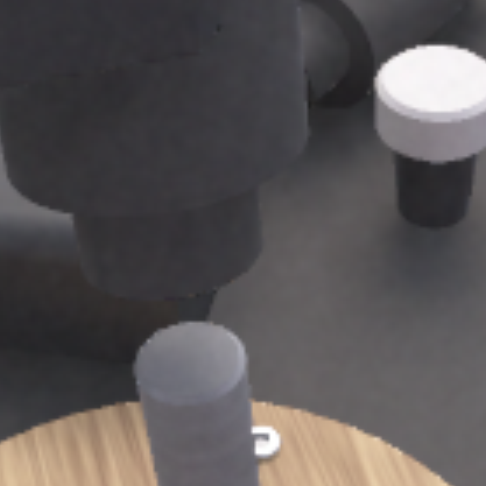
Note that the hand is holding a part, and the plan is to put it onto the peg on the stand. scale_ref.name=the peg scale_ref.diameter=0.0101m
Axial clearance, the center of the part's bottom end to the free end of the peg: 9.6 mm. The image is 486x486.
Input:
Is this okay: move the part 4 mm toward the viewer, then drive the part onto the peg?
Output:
Not yet. Tilt the part's top 13.7° toward the viewer, pivoting on its lower end. Then make that move, and push it straight on.
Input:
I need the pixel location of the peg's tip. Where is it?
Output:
(189, 358)
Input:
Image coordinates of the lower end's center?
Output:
(172, 253)
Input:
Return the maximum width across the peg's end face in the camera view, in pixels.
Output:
98 px
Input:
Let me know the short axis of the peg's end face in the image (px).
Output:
72 px
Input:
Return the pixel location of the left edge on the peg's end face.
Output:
(140, 366)
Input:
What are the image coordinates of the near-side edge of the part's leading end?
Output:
(178, 301)
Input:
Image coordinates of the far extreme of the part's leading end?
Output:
(166, 211)
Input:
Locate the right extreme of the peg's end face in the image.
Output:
(238, 350)
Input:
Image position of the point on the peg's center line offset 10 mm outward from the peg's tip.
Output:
(177, 279)
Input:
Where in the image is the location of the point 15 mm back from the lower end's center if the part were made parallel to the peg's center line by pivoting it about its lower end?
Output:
(153, 117)
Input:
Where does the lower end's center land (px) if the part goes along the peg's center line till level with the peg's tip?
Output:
(183, 329)
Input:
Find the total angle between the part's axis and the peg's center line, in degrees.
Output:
13.7°
